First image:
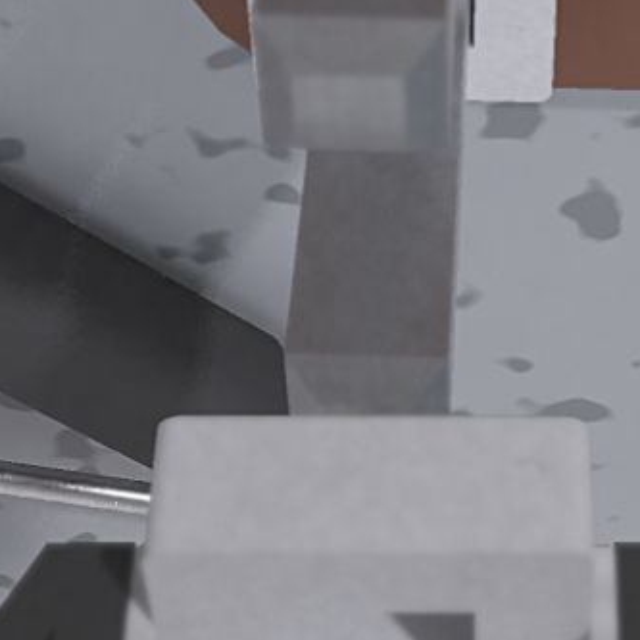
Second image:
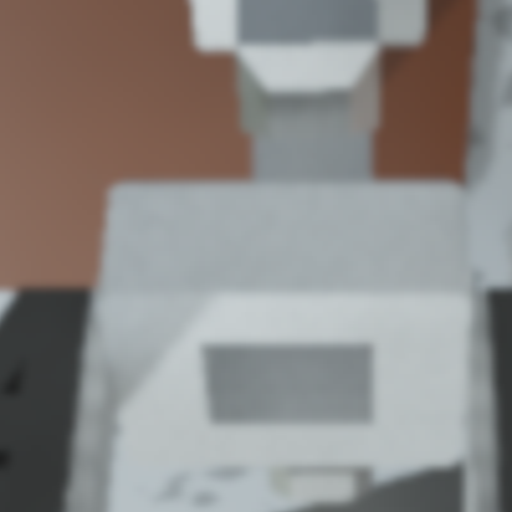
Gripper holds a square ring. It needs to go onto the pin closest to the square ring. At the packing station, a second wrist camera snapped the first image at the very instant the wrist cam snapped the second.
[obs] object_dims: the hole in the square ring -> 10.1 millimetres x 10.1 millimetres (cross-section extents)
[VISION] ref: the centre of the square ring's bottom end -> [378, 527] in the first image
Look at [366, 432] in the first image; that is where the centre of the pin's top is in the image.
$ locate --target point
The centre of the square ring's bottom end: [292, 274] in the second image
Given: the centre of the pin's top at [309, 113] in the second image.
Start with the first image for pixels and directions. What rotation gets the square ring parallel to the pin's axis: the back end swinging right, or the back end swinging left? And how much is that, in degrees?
2° left
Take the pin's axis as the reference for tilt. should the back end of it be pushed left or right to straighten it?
left
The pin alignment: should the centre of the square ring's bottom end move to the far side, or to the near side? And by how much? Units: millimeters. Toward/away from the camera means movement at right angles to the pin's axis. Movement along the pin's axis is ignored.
4.9 mm to the far side
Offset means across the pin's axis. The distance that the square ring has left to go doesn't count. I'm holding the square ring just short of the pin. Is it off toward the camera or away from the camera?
It's off toward the camera.
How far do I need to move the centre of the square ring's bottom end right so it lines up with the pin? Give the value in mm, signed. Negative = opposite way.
-1.0
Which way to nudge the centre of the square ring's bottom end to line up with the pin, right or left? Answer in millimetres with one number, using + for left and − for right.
1.0
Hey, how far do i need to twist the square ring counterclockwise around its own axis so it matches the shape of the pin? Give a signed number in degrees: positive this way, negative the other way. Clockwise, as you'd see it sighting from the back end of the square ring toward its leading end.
0
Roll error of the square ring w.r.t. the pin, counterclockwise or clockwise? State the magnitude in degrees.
0°
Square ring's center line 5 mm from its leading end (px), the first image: [375, 615]
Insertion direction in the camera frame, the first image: [0.04, -0.70, 0.72]
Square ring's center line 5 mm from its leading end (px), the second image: [290, 347]
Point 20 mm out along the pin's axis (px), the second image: [316, 404]
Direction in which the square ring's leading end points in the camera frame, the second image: [0.00, -0.70, 0.72]
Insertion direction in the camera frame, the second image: [-0.04, -0.70, 0.72]
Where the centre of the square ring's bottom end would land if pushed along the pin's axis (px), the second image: [291, 156]
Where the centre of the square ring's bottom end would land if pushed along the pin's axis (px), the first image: [388, 384]
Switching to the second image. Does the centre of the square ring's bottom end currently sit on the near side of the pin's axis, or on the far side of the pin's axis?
Far side
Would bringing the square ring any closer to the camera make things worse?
No
